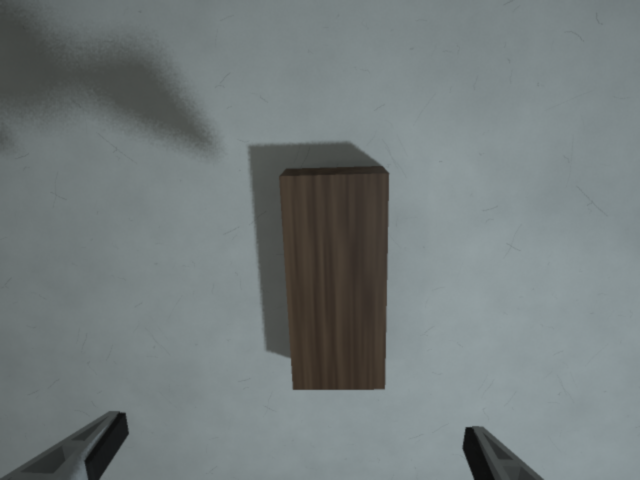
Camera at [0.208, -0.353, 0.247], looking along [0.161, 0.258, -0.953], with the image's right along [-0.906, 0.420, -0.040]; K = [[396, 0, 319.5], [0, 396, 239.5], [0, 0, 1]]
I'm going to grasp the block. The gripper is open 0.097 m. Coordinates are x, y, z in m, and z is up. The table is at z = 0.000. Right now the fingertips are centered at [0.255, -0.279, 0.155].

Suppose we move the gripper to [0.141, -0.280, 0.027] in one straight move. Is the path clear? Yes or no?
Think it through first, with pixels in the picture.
Path of the gripper's tip: [293, 429] to [502, 187]
Height above the table: 0.155 m to 0.027 m
Nothing is in the way.
Answer: Yes

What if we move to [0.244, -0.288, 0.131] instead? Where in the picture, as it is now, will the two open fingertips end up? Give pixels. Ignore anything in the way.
[176, 339] and [464, 349]

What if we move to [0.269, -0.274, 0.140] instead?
[125, 413] and [413, 425]

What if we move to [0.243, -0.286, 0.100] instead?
[209, 303] and [444, 310]
